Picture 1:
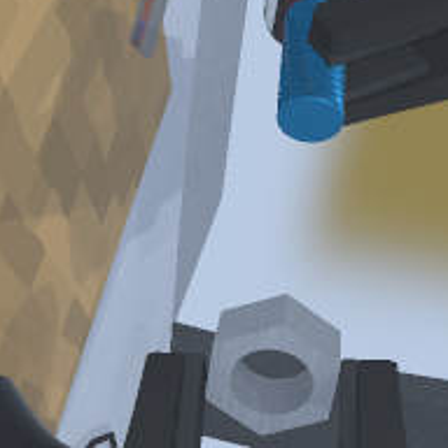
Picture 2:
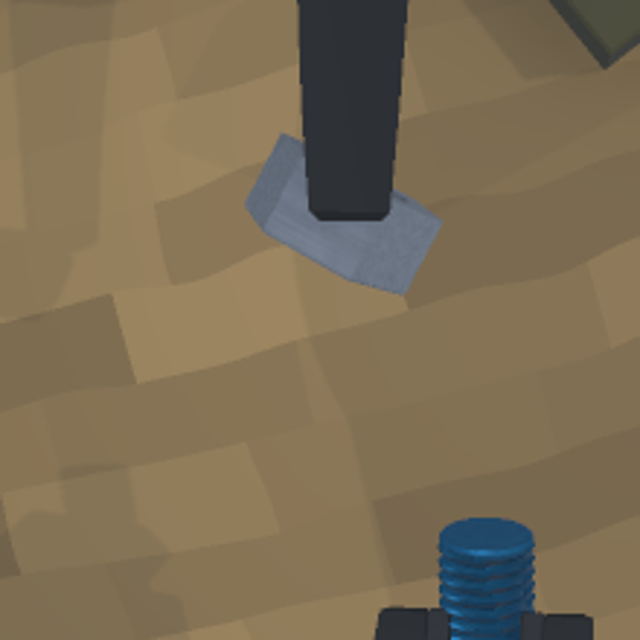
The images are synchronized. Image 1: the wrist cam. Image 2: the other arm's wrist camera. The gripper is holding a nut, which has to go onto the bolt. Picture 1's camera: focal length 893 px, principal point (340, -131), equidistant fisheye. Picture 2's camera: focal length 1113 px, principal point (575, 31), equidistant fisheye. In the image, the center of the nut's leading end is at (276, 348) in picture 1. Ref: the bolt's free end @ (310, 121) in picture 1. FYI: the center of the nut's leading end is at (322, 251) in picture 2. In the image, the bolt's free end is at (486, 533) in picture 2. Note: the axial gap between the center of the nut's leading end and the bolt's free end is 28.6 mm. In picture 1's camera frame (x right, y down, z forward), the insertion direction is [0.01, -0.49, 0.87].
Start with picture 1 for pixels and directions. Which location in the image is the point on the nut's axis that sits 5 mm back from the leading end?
(273, 368)
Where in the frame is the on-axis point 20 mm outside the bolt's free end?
(305, 231)
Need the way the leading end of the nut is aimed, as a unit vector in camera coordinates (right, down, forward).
[0.00, -0.04, 1.00]
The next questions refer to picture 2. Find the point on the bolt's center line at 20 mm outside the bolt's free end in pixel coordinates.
(486, 345)
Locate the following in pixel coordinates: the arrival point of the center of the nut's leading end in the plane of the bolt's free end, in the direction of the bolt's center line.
(327, 520)
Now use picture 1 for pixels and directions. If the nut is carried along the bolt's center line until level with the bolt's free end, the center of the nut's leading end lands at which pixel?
(285, 191)
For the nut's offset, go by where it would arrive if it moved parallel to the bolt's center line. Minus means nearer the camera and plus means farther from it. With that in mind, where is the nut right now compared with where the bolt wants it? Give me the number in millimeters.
+16.3 mm
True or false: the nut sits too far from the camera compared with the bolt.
True
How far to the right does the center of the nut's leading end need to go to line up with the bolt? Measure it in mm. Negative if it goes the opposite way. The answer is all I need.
3.1
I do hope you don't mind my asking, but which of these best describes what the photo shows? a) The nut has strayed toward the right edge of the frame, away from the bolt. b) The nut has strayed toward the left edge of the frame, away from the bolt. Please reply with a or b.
b
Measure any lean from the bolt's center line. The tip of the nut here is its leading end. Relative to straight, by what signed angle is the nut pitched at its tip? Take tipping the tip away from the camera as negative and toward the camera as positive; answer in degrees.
-27°
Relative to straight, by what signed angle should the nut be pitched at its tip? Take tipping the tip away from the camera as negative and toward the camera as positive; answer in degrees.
+27°
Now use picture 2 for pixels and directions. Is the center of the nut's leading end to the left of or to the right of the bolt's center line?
Left
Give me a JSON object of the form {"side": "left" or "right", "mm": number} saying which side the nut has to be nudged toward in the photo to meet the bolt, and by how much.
{"side": "right", "mm": 16.2}
